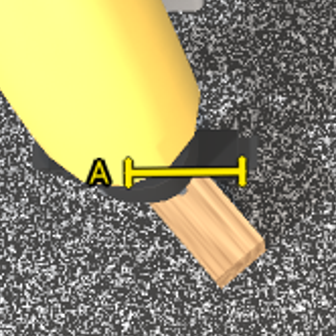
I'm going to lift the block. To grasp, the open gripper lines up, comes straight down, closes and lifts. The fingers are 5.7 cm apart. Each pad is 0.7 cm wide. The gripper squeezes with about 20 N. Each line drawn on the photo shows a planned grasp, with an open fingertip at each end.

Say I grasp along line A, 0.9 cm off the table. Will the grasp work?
No.
